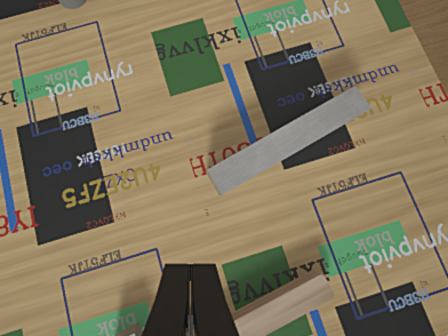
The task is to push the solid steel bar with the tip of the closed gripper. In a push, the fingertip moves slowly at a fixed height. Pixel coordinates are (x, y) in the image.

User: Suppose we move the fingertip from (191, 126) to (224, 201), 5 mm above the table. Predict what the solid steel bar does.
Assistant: It slides, and turns counterclockwise by about 30° (seen from above).
